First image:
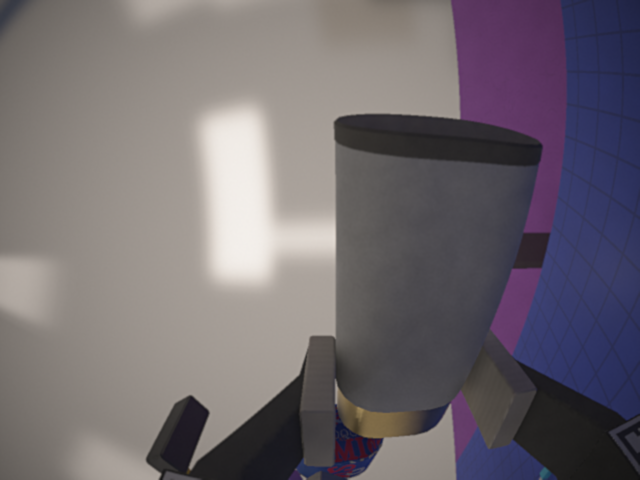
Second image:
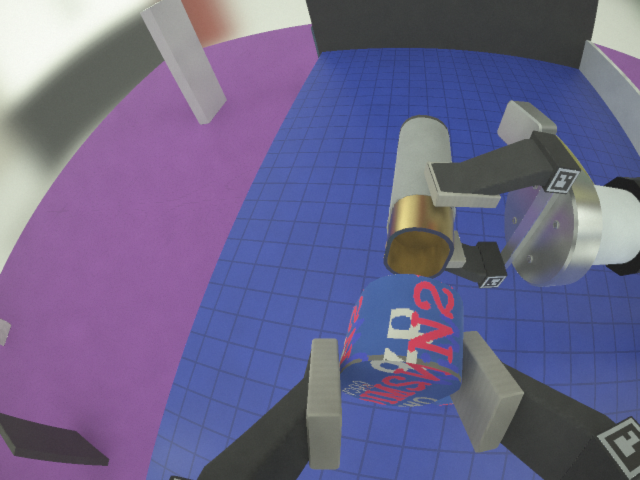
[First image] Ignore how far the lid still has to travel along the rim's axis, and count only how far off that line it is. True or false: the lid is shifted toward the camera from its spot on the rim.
False
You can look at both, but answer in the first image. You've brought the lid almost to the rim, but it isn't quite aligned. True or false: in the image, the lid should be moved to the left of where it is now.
False
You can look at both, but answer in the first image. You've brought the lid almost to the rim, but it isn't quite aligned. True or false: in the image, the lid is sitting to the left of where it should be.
True
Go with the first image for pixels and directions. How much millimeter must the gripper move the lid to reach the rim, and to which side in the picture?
21.8 mm to the right
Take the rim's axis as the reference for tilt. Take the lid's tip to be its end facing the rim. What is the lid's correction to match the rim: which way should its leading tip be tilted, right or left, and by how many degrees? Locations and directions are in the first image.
Left, 6 degrees
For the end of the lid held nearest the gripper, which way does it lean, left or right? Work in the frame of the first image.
left
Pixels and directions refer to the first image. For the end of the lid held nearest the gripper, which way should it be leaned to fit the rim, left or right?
right
